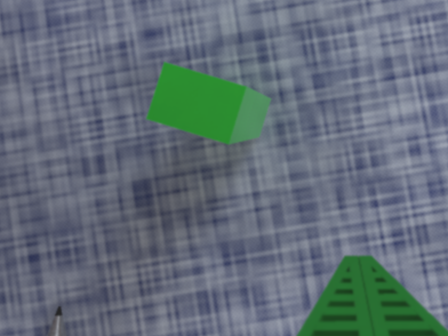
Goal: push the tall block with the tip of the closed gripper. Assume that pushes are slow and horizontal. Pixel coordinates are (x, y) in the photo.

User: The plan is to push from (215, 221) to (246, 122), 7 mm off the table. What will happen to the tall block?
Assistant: It slides, and turns counterclockwise by about 25° (seen from above).

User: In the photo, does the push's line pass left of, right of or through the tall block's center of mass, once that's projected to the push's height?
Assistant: Right of it

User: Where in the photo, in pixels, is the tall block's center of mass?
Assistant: (221, 106)

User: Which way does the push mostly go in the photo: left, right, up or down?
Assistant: up
